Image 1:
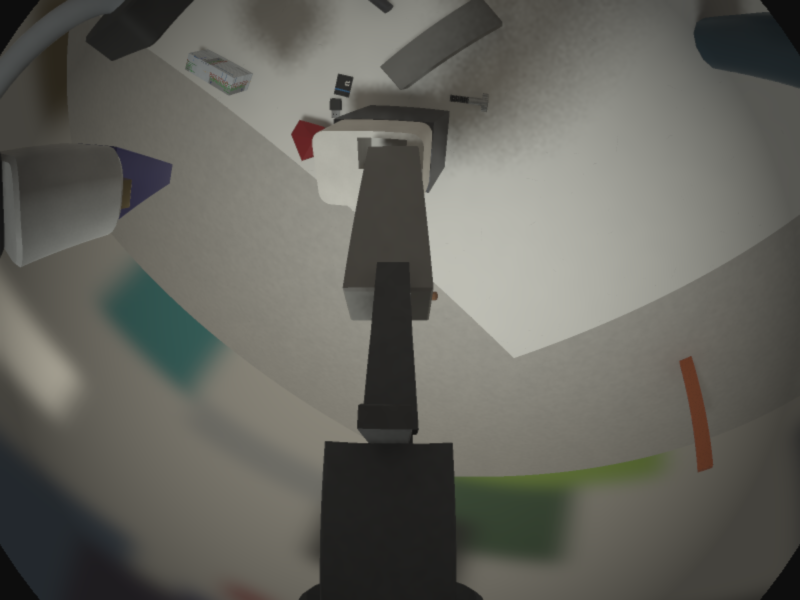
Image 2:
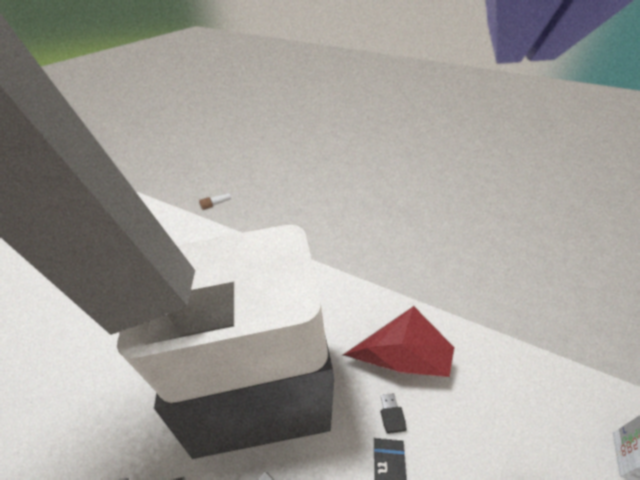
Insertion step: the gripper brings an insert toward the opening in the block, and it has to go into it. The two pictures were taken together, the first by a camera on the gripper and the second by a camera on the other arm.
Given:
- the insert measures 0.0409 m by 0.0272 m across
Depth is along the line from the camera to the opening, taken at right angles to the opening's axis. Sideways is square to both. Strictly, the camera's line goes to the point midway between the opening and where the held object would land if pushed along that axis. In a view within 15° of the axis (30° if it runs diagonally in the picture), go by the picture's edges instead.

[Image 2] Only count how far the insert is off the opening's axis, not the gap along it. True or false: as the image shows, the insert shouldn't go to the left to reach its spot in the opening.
True
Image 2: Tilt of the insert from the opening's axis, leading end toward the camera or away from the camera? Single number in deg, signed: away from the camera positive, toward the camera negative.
-13.7
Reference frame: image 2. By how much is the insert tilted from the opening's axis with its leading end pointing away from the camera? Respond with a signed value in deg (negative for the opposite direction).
-13.7
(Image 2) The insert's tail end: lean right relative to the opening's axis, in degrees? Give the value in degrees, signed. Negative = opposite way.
-7.6
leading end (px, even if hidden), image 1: [393, 159]
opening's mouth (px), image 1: [381, 154]
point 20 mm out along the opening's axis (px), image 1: [374, 161]
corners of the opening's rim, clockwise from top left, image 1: [357, 137], [406, 139], [405, 172], [358, 168]
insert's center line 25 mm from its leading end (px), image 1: [393, 173]
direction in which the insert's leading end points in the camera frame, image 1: [0.00, -0.82, 0.58]
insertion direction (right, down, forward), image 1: [0.23, -0.70, 0.67]
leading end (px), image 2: [156, 302]
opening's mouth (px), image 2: [192, 310]
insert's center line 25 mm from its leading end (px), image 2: [124, 267]
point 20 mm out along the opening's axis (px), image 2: [179, 287]
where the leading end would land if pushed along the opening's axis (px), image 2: [166, 316]
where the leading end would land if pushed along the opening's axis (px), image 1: [397, 155]
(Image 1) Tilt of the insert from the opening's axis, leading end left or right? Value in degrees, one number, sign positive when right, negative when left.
-13.0
